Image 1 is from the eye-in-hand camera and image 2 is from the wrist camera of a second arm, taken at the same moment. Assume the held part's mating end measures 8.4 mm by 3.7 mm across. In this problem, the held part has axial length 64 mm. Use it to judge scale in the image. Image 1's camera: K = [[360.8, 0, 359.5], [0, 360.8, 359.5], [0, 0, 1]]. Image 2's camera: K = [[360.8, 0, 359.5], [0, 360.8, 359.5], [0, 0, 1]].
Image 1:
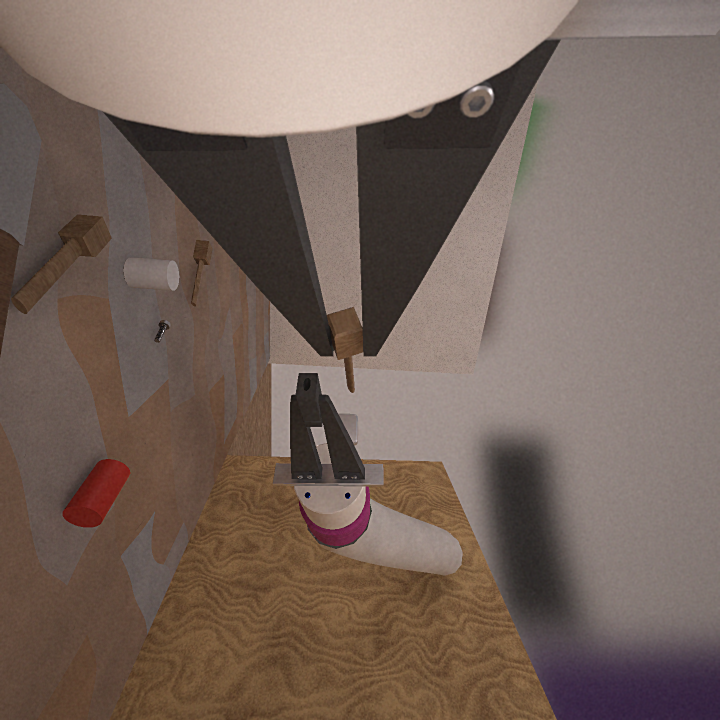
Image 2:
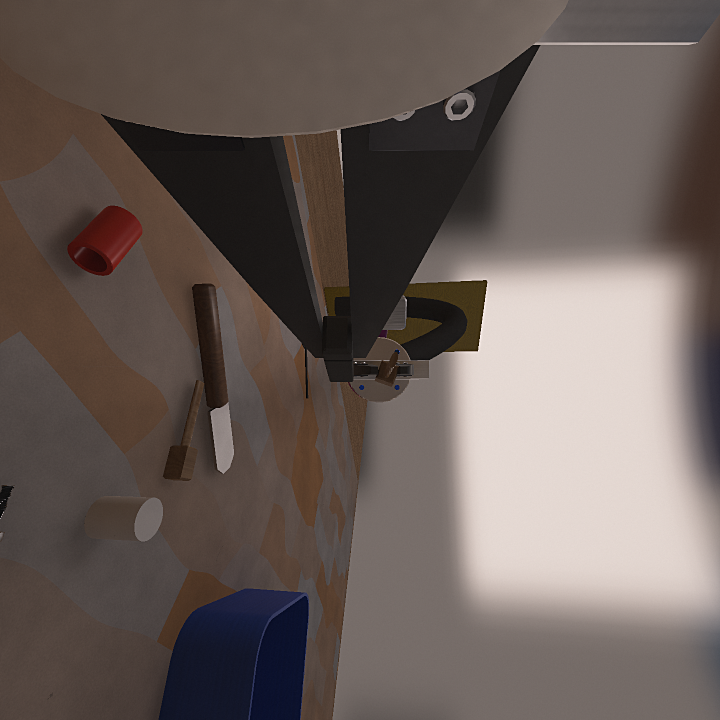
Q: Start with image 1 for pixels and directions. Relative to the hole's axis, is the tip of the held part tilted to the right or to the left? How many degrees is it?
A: 2 degrees right
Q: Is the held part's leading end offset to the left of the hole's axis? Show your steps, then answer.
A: Tip at (350, 386), hole at (306, 384)
Gap along the axis ≈ 5.6 mm
Pushed straight in, it lands at (351, 391)
Its miss has a component of 42.5 px to the right
Scale that way ≈ 1.78 px/mm
Offset = 42.5 / 1.78 = 23.9 mm
So: no
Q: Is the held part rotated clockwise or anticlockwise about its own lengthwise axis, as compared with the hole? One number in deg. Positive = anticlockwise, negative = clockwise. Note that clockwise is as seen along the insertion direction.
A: 20
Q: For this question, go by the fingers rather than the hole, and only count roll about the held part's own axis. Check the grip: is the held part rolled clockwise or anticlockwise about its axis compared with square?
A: anticlockwise
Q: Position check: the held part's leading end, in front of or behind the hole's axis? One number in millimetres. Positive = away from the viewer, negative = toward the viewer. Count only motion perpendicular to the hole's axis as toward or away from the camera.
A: -10.1
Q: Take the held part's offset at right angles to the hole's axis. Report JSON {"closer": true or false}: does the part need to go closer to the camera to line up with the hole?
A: {"closer": false}
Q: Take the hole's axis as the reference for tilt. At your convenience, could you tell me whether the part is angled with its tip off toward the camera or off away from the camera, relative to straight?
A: Away
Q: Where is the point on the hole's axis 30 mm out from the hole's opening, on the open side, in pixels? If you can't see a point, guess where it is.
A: (298, 351)
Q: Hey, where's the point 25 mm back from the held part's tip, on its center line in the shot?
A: (348, 365)
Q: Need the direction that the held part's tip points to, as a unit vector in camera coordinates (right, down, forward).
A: [0.02, 0.46, 0.89]
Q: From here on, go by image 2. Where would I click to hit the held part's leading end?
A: (393, 359)
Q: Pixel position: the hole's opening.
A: (341, 365)
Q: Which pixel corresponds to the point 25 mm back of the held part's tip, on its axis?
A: (390, 367)
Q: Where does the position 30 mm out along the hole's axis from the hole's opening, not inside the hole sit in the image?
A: (344, 383)
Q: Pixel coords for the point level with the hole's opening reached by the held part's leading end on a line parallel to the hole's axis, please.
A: (394, 355)
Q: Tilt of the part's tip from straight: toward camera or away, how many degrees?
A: Toward, 10°
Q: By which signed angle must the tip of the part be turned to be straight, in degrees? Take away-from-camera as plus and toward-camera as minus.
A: +10°
